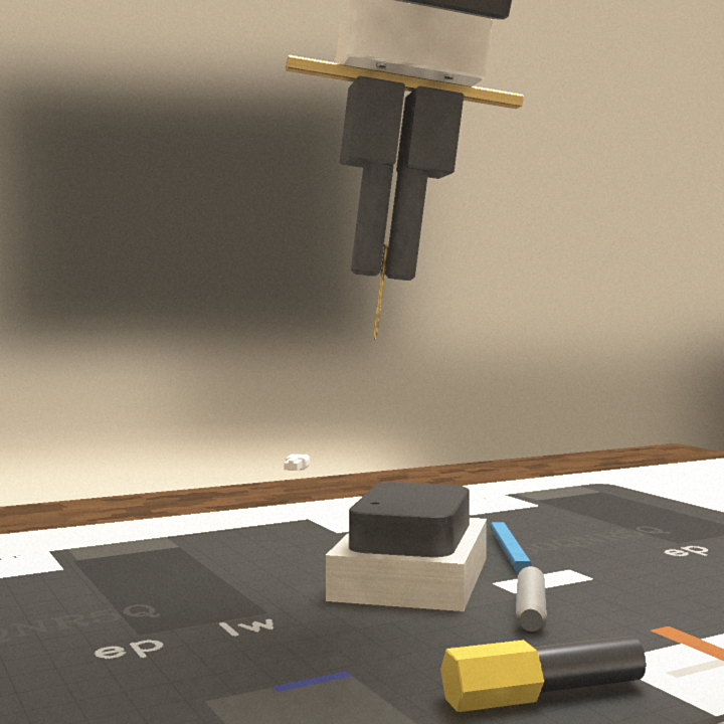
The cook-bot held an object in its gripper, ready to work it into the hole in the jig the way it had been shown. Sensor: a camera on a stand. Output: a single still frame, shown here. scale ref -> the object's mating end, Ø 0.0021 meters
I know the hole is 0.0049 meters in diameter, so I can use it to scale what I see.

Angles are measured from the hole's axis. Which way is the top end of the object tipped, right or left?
It's tipped right.
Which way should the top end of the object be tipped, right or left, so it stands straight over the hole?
It should be tipped left.
